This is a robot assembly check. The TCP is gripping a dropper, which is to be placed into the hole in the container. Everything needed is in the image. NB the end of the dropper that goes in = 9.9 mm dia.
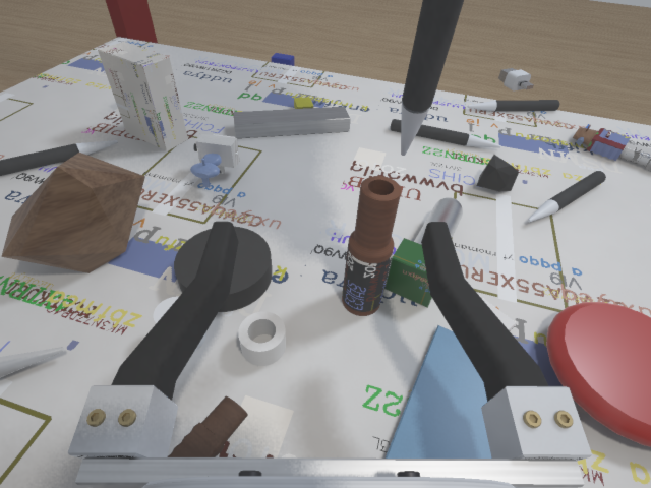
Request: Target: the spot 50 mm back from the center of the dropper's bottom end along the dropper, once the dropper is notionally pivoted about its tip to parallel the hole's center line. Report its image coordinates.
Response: (433, 9)

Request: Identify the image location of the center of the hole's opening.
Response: (381, 187)

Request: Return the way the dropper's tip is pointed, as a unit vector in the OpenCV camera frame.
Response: [0.00, 0.43, 0.90]

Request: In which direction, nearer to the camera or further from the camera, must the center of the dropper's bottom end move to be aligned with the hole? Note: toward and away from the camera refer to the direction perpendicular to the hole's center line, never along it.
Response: Nearer

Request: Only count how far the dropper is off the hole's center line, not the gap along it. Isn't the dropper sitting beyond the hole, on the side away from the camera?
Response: Yes

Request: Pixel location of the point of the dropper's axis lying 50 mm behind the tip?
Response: (433, 37)

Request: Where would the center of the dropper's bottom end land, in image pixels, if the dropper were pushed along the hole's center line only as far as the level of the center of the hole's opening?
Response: (398, 178)

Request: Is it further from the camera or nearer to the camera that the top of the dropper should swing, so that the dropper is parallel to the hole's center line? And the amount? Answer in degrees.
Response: Further, 19.2 deg

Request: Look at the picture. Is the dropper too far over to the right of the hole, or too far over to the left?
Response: right

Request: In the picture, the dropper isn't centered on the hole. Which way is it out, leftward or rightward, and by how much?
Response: Rightward, 6.0 mm

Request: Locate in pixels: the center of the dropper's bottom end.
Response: (403, 153)

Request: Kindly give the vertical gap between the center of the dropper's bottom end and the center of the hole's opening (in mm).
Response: 11.7 mm
